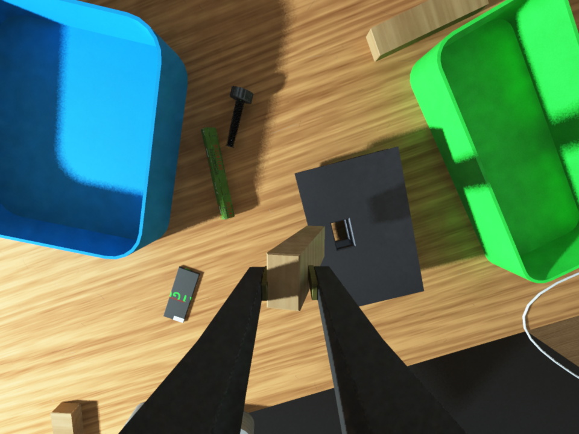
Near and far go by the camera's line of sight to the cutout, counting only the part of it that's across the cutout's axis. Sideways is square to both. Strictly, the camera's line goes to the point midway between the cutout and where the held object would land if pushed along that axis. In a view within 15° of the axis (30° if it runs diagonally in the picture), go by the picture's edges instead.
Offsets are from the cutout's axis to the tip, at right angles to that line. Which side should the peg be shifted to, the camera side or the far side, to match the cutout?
The far side, 15.1 mm.
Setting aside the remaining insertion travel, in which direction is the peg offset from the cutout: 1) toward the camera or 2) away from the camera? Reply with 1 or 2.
1
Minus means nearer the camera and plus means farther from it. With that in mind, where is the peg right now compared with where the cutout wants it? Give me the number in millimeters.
-15.1 mm
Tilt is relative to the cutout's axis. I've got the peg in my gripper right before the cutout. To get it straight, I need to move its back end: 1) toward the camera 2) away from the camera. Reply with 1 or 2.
2
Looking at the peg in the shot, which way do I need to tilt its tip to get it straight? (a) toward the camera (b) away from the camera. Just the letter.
a
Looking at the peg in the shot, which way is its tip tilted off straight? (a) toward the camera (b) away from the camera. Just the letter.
b
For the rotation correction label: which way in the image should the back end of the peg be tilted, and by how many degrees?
Right, 8°
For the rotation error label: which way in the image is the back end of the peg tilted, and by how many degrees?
Left, 8°
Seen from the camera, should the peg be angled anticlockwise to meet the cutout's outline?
Yes
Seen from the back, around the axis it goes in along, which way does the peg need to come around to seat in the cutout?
Counterclockwise
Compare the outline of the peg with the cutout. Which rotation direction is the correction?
Counterclockwise
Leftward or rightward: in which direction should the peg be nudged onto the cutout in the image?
Rightward
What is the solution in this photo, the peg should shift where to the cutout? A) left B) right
B
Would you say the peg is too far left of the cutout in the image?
Yes
